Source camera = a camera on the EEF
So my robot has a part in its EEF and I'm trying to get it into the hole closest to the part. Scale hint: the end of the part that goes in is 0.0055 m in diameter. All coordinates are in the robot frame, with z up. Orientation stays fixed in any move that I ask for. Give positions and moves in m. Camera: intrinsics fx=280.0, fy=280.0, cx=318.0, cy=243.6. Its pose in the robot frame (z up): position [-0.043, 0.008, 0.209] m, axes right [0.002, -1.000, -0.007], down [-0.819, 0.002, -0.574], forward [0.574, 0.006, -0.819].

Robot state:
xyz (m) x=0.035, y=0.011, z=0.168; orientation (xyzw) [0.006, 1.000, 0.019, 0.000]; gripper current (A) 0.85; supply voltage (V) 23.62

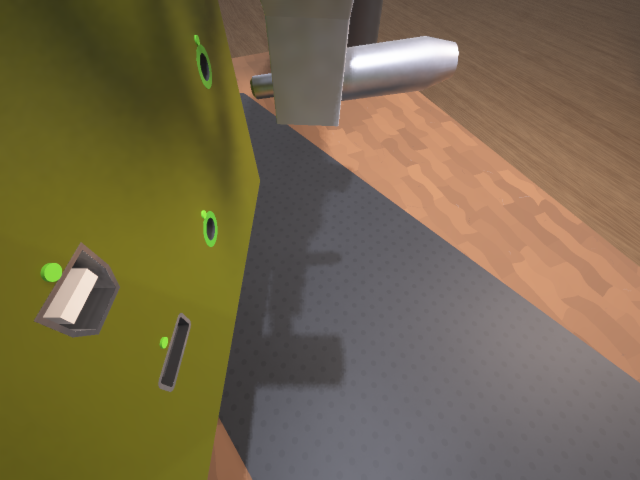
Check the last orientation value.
[0.006, 1.000, 0.019, 0.000]
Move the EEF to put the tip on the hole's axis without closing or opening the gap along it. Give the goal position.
x=0.035, y=0.011, z=0.173
